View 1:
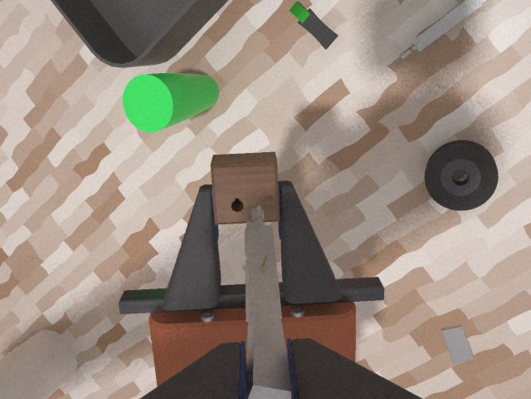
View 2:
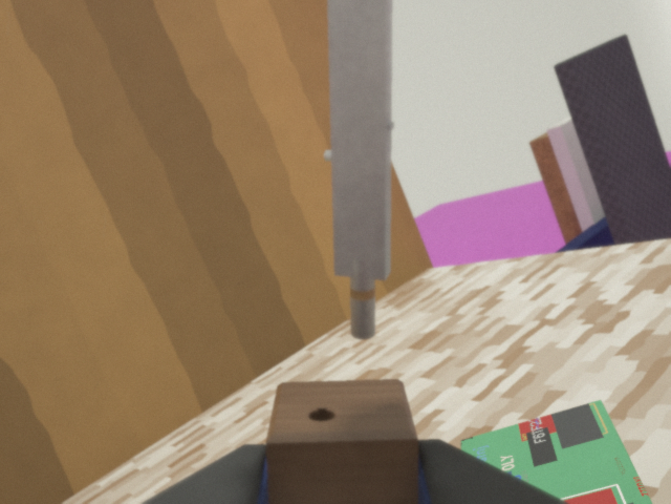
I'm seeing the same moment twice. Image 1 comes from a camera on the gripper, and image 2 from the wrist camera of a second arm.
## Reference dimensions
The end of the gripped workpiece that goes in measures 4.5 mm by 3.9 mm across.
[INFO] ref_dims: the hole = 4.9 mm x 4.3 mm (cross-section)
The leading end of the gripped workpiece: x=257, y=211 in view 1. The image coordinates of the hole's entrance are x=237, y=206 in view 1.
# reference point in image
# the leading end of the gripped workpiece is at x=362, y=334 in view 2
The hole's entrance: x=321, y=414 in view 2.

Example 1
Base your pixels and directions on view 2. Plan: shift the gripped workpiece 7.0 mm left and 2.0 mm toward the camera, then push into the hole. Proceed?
Not yet. Tilt the gripped workpiece's back end 9.6° away from the camera, pivoting on its tip. Turn it 18.1° counterclockwise, as seen from its back end. Then make that move, and push it straight in.
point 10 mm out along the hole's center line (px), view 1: x=236, y=215
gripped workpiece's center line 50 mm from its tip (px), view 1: x=263, y=310
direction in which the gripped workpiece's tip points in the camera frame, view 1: [-0.04, -0.46, 0.89]
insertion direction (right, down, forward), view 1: [-0.03, -0.31, 0.95]
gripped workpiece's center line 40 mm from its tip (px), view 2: x=360, y=78
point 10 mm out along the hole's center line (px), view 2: x=319, y=356
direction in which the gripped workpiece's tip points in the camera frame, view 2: [0.02, 0.93, 0.36]
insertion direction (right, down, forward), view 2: [0.03, 0.98, 0.20]
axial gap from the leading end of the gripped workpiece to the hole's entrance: 12.8 mm
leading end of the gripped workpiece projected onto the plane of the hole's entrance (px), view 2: x=364, y=408
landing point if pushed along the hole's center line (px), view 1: x=257, y=199
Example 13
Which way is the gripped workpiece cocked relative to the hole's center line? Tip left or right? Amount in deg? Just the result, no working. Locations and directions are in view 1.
left, 0.9°
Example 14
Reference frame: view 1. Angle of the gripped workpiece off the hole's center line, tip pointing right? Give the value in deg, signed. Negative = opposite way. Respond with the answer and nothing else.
-0.9
